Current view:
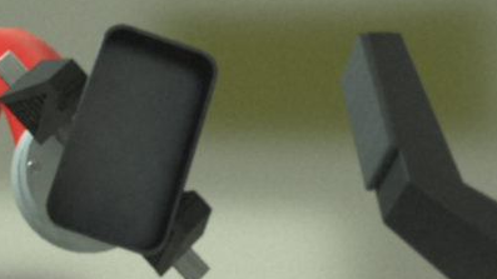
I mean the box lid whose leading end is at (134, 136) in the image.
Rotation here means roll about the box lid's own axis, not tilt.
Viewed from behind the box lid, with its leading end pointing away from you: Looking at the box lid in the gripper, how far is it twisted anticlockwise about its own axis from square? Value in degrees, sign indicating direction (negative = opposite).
-29
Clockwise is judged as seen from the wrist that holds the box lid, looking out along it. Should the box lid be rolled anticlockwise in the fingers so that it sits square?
yes
